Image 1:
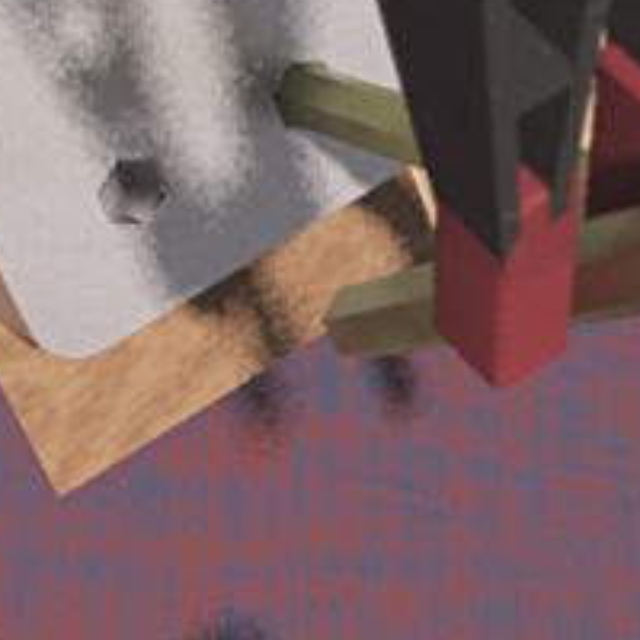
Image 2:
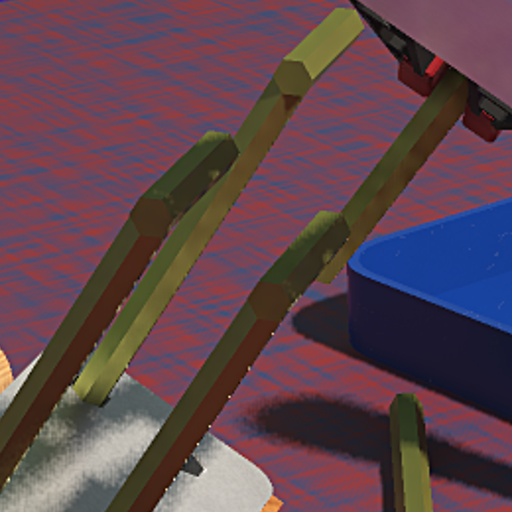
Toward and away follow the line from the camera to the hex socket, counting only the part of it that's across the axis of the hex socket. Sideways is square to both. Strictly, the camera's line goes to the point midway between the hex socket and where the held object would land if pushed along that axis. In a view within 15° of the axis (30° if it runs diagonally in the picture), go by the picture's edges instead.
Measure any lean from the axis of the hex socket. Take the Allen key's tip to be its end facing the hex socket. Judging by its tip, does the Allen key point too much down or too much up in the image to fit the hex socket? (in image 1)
down
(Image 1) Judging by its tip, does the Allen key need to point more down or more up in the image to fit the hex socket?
up
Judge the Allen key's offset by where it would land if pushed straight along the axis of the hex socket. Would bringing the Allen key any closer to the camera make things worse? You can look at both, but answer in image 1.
No
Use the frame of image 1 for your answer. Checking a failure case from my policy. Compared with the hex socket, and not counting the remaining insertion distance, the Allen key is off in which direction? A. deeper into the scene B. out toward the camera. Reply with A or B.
A
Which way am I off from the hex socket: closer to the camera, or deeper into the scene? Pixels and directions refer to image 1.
Deeper into the scene.
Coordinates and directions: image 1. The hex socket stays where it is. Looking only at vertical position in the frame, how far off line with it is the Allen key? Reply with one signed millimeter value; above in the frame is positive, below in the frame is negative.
-2.1 mm
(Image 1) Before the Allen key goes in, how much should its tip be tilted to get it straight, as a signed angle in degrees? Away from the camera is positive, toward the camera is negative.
-19°
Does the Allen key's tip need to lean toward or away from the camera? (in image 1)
It needs to lean toward the camera.
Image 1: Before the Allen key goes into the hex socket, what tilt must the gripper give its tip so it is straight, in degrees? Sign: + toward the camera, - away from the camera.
+19°
